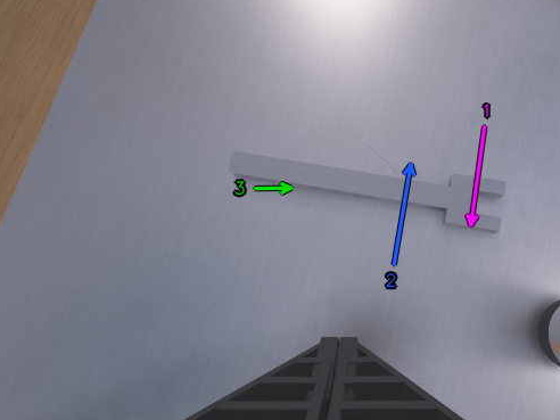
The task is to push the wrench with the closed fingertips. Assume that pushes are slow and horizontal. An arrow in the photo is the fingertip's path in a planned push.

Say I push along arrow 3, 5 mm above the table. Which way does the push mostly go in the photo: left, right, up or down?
right

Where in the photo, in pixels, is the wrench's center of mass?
(376, 187)

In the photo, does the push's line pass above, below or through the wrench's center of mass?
Through it

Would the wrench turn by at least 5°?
No.
